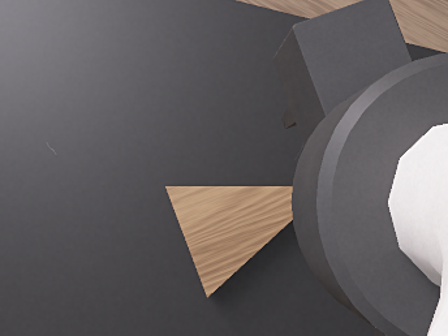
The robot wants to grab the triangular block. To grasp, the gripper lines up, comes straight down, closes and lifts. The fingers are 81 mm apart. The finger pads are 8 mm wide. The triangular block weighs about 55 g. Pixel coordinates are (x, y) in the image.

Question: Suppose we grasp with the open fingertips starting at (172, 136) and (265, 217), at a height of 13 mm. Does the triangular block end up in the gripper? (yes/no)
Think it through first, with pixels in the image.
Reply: Way in: a finger hits the triangular block at (268, 226).
Answer: no
